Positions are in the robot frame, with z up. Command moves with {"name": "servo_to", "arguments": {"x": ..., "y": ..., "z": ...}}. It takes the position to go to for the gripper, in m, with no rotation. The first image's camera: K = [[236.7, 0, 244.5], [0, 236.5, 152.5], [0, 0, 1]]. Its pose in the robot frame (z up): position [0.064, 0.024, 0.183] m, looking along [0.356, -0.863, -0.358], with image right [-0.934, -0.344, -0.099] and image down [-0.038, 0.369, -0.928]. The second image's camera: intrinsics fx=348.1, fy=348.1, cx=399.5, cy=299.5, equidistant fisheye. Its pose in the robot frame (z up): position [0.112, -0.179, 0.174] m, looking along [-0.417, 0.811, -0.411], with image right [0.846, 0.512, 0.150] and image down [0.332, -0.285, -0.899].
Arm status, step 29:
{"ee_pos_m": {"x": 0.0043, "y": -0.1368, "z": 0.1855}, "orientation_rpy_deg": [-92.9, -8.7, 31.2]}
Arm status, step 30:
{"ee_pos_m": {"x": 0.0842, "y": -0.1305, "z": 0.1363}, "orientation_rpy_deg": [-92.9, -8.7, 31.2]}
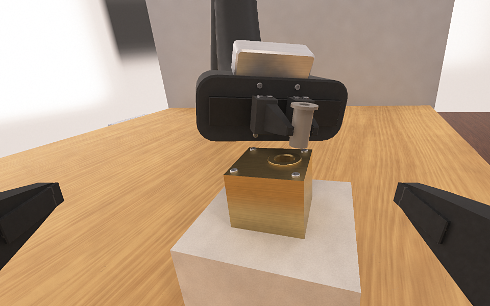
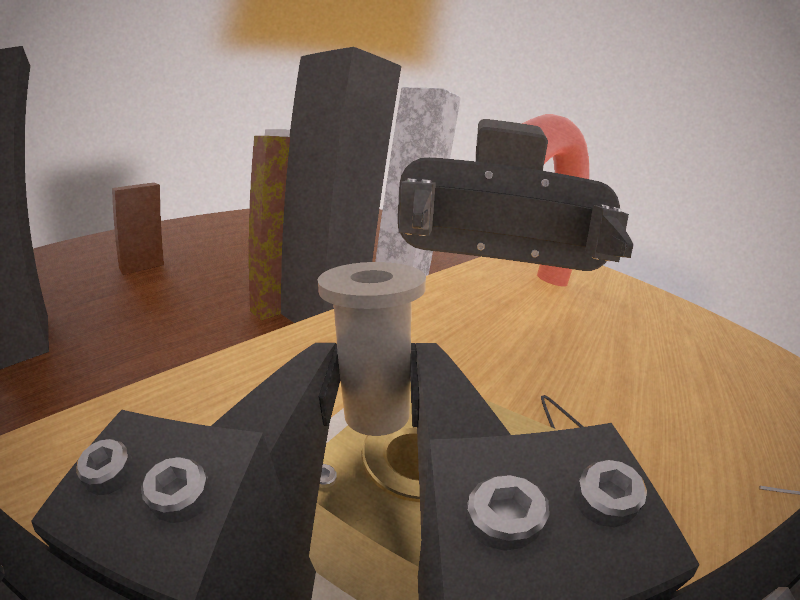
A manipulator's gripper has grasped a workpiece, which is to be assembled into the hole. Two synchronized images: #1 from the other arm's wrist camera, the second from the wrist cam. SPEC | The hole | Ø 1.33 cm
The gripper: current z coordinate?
0.1363 m

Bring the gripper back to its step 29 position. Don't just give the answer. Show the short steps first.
Now at {"x": 0.0842, "y": -0.1305, "z": 0.1363}
Move by {"x": -0.0799, "y": -0.0063, "z": 0.0492}
x: 0.0842 - 0.0799 = 0.0043
y: -0.1305 - 0.0063 = -0.1368
z: 0.1363 + 0.0492 = 0.1855
So: {"name": "servo_to", "arguments": {"x": 0.0043, "y": -0.1368, "z": 0.1855}}

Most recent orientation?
[-92.9, -8.7, 31.2]
